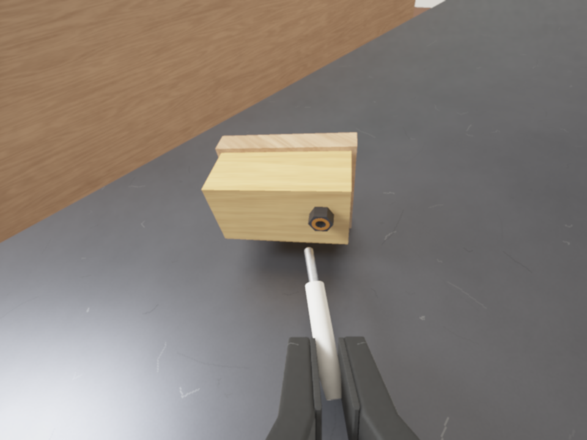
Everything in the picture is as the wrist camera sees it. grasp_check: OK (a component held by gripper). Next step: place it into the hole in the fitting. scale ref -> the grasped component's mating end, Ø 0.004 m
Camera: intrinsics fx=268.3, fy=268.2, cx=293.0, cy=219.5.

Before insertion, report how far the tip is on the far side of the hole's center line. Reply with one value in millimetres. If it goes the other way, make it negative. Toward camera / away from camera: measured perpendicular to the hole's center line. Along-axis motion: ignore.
15.0

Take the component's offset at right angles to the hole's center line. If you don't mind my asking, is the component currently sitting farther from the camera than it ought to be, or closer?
farther

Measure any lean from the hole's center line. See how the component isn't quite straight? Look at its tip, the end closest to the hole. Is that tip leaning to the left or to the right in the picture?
Left

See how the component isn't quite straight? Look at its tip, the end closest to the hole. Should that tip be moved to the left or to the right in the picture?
Right

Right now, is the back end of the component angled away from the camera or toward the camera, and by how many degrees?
Away from the camera, 3 degrees

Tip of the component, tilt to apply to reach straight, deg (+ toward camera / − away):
-3°
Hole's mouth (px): [320, 224]
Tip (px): [308, 249]
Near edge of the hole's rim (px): [321, 220]
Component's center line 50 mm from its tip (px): [328, 369]
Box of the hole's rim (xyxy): [315, 220, 326, 227]
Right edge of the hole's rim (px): [326, 225]
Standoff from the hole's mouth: 3.3 mm
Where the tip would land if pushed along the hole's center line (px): [309, 243]
